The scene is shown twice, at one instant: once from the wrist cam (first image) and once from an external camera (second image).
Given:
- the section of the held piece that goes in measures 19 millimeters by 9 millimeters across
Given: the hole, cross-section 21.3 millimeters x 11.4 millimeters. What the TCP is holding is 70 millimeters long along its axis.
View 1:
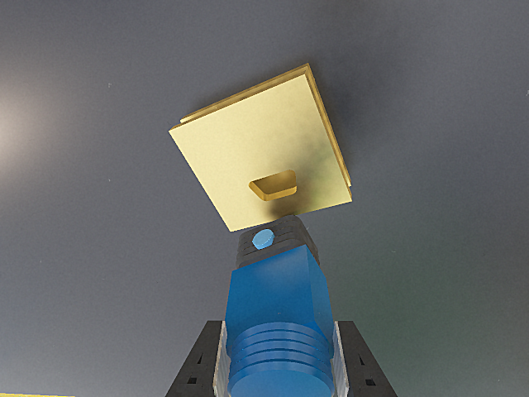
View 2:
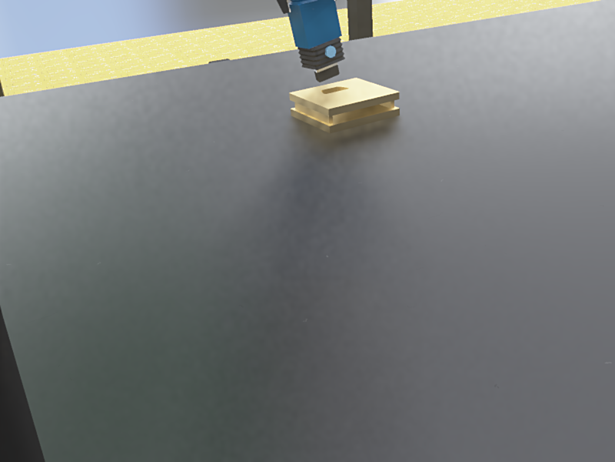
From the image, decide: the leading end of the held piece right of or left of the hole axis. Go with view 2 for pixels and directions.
Left
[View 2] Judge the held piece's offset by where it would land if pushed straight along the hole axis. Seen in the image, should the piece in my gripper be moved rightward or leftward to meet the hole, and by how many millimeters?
Rightward, 4.6 mm
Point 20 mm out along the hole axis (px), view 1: [266, 215]
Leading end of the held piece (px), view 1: [278, 227]
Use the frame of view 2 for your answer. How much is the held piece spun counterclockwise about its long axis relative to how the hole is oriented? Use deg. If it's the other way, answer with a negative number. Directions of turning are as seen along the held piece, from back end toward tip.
3
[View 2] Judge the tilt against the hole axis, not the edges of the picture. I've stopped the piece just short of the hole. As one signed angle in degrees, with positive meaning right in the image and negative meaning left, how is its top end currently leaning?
-9°
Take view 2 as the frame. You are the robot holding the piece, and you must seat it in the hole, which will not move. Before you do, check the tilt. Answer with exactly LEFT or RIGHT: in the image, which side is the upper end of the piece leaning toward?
LEFT
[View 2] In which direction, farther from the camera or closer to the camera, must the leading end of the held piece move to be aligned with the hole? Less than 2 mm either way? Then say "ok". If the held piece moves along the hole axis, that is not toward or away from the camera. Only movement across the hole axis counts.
Closer
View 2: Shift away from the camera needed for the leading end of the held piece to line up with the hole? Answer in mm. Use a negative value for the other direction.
-17.6
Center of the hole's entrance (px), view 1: [274, 186]
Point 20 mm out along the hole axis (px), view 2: [332, 62]
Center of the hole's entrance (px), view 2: [333, 89]
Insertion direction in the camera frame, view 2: [0.07, 0.89, 0.44]
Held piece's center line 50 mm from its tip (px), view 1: [279, 328]
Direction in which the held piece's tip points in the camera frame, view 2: [0.22, 0.86, 0.46]
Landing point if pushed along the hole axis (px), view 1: [280, 221]
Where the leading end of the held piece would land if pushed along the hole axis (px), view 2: [327, 83]
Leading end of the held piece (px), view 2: [326, 77]
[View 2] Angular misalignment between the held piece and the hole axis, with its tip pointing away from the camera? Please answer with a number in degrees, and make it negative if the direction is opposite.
2
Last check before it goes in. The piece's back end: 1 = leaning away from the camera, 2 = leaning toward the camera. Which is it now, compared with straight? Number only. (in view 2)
2
